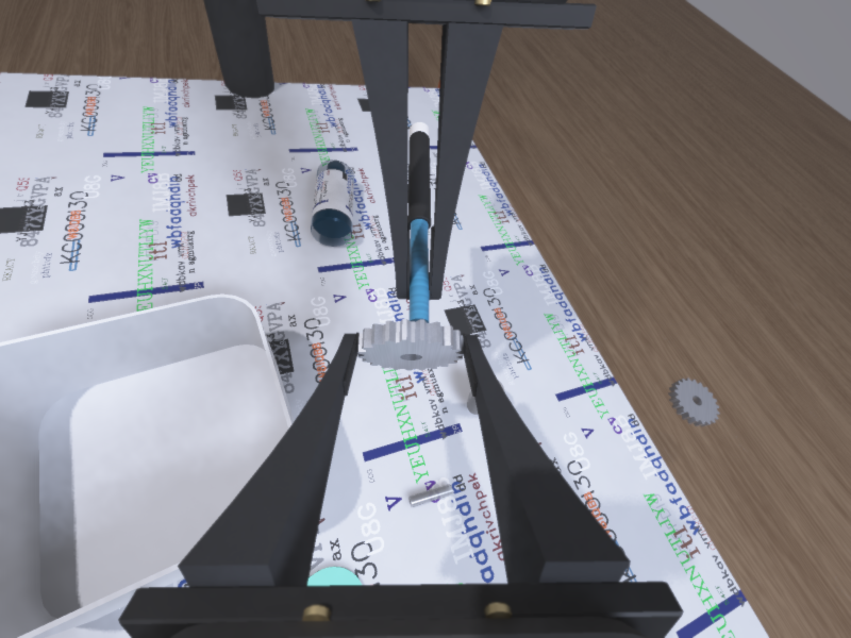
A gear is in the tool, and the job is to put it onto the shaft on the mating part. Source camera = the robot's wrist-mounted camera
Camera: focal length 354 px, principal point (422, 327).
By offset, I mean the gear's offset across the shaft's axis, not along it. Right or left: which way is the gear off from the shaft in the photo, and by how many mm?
Left, 3.9 mm
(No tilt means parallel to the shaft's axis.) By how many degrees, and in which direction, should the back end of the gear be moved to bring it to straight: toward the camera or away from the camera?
5°, toward the camera
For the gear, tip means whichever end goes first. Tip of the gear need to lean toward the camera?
No
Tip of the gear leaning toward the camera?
Yes
